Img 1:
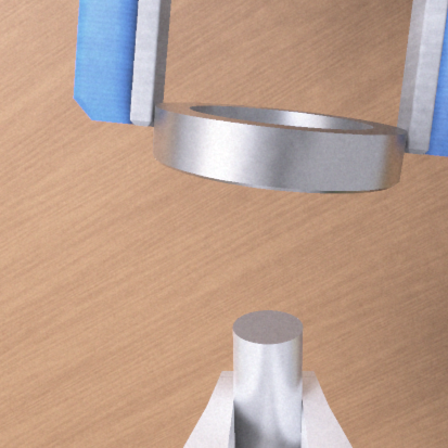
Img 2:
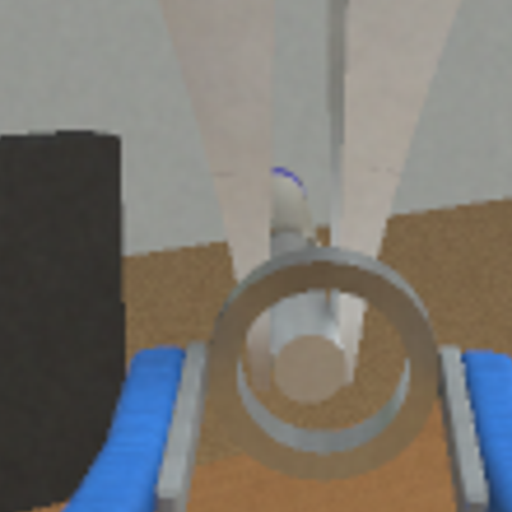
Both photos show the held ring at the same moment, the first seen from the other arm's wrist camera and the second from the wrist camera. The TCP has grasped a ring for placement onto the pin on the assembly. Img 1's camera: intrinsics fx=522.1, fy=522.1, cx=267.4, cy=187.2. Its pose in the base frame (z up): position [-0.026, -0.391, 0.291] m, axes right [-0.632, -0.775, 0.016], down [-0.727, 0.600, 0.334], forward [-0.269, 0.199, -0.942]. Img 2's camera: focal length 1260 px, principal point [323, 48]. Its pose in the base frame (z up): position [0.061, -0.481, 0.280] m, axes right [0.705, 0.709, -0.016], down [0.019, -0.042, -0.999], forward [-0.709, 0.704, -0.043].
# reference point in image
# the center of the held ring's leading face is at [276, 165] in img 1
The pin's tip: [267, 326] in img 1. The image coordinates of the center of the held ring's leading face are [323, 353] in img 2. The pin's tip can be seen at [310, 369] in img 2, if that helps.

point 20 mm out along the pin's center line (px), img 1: [267, 186]
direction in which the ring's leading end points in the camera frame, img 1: [-0.10, 0.97, 0.21]
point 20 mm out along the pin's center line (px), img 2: [325, 437]
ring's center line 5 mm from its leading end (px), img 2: [323, 372]
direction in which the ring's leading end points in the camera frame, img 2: [0.00, -0.17, 0.99]
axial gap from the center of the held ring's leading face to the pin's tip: 25.1 mm
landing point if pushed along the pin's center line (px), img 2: [304, 279]
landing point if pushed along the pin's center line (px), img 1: [275, 378]
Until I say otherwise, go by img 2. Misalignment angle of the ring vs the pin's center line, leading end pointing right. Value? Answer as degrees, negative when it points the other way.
6
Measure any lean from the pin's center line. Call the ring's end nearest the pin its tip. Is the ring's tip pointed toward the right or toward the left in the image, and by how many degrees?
Toward the right, 6°
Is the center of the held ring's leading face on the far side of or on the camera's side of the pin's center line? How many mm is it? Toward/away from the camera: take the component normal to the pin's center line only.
camera's side, 12.5 mm
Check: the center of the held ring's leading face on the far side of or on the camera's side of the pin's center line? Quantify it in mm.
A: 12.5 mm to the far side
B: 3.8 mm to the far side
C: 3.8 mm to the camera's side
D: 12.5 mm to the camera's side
D
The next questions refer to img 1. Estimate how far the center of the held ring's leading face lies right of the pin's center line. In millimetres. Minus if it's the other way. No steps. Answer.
1.0
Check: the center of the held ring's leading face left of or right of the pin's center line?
right
